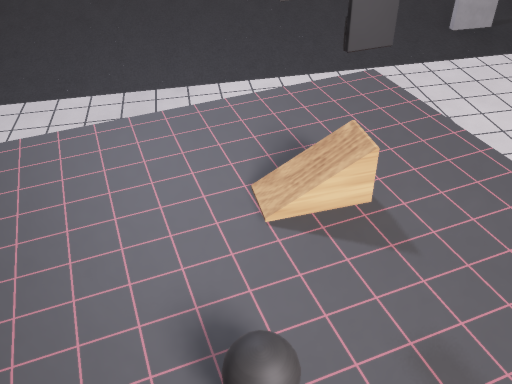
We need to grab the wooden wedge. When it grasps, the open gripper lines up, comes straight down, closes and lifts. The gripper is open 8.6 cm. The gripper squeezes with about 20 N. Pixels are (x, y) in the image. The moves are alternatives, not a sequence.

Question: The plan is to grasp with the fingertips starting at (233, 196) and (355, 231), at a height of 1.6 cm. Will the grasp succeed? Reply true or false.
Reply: false

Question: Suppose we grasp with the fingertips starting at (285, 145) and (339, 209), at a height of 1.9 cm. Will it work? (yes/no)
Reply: yes

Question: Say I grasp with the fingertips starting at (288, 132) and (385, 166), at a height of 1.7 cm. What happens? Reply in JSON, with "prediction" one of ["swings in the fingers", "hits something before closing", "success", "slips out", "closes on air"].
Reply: {"prediction": "slips out"}

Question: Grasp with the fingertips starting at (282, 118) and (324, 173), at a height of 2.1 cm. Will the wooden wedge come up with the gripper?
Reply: No.

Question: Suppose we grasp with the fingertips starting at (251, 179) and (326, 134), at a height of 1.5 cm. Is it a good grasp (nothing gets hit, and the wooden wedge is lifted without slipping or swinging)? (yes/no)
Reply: no

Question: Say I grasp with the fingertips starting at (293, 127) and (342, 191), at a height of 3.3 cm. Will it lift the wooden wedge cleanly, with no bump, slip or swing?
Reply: No

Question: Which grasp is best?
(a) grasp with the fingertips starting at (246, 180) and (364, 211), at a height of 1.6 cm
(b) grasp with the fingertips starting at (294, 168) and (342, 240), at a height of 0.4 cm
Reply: (b)

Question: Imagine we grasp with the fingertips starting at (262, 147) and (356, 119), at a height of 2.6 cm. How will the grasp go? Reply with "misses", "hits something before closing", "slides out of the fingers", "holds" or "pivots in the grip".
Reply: misses
